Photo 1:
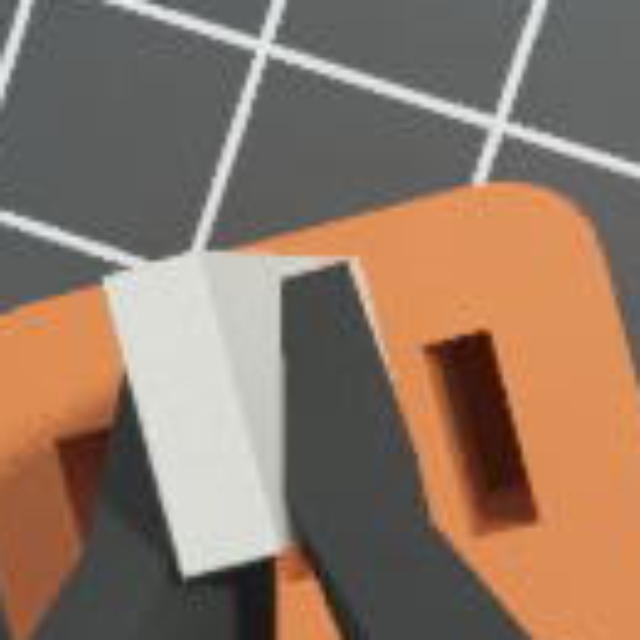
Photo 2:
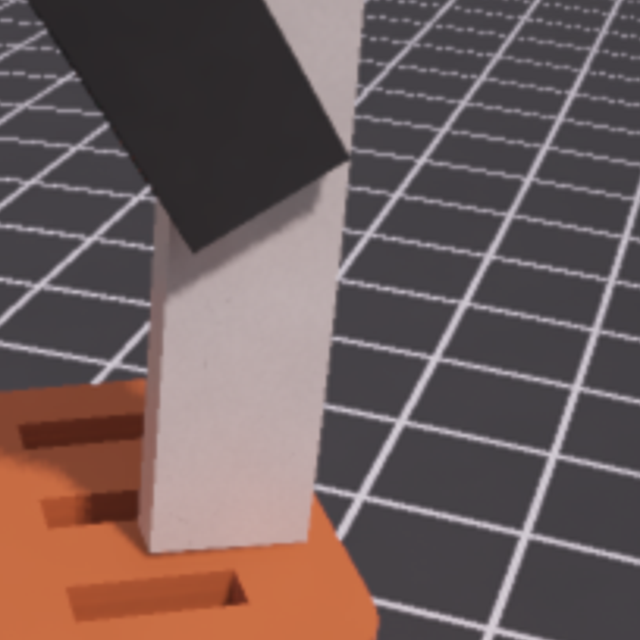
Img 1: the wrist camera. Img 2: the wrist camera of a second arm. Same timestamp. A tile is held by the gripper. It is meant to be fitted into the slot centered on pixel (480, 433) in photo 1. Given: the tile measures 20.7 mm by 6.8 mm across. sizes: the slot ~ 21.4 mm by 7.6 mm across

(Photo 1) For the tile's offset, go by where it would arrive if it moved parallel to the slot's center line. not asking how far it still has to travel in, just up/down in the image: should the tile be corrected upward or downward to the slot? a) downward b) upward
a
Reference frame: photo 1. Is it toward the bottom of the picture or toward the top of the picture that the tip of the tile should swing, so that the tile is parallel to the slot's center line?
Up
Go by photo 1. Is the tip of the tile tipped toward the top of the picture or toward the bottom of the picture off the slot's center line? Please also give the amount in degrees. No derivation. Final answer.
Down, 2°
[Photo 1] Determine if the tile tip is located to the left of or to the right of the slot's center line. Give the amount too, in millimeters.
Left, 13 mm
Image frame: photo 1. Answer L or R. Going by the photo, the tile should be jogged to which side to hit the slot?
R
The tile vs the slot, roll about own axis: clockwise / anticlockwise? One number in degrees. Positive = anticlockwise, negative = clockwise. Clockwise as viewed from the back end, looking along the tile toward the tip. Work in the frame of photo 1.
1
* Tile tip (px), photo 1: [354, 360]
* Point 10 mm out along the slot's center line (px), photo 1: [475, 445]
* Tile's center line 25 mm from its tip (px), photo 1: [320, 372]
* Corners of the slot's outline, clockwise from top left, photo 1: [421, 345], [489, 328], [541, 522], [472, 539]
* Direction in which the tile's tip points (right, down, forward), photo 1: [0.16, -0.01, 0.99]
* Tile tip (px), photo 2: [222, 534]
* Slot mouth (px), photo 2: [156, 595]
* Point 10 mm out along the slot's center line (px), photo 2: [158, 526]
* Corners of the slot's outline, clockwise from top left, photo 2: [64, 587], [234, 569], [249, 603], [75, 622]
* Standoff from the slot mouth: 1 mm
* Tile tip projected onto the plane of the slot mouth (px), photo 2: [222, 538]
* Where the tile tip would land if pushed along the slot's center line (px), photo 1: [355, 360]
